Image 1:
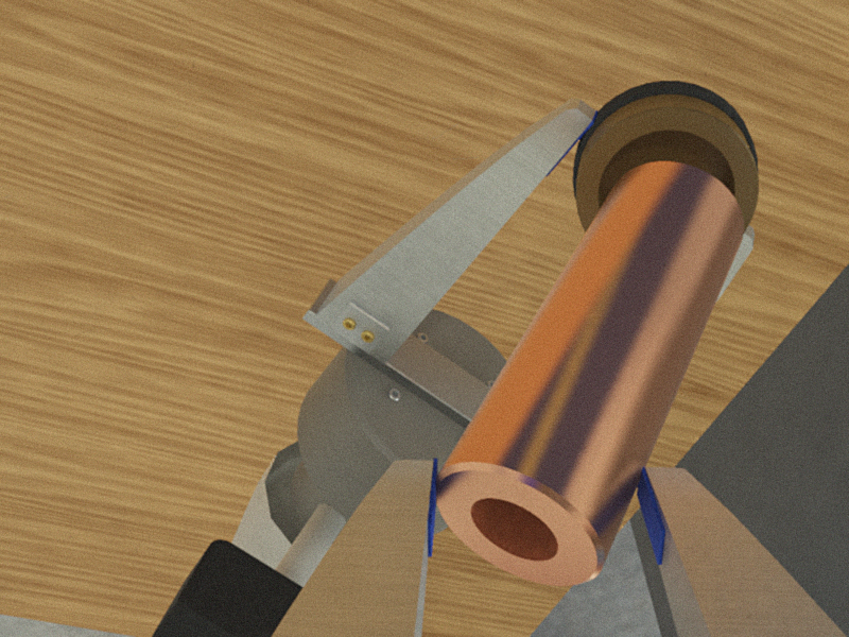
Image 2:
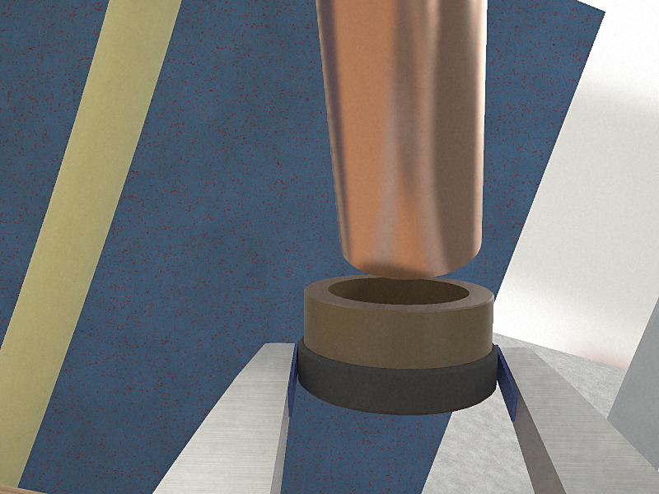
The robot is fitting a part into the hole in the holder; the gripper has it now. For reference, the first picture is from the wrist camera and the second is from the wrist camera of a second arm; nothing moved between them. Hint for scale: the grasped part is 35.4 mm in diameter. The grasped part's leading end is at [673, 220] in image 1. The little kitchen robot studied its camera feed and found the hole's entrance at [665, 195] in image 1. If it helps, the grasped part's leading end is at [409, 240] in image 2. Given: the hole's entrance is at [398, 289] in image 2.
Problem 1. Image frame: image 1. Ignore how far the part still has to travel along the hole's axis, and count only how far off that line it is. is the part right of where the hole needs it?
yes
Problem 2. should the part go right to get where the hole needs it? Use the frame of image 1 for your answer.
no
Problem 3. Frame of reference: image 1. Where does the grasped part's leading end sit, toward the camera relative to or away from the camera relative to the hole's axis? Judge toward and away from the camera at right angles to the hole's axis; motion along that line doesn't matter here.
Away
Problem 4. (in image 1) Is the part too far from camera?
Yes
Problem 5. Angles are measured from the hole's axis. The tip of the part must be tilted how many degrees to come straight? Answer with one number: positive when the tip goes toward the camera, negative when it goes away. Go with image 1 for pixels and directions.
-13°
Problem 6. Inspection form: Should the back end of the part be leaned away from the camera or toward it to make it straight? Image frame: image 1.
The back end should be leaned 13° toward the camera.
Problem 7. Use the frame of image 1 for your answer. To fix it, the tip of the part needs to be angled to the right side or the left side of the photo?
It needs to be angled to the left side.
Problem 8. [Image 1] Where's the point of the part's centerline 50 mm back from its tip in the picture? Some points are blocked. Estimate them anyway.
[607, 348]
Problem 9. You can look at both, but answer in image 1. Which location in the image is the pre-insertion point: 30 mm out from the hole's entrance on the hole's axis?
[670, 237]
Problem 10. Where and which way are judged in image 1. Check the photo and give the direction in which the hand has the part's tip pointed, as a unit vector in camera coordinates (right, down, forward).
[0.47, -0.64, 0.61]
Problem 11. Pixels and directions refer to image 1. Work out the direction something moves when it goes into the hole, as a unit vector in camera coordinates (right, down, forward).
[0.19, -0.46, 0.87]
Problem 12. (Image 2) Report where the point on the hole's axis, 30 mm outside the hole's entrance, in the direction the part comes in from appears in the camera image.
[400, 171]
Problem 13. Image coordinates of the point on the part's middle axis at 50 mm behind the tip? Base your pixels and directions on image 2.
[402, 41]
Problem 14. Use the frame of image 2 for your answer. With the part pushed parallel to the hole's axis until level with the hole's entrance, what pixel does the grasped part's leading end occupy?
[408, 290]
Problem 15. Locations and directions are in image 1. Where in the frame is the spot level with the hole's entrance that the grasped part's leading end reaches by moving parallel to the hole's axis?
[671, 202]
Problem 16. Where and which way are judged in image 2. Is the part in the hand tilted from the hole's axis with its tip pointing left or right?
Right
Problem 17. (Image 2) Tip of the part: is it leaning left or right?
Right.
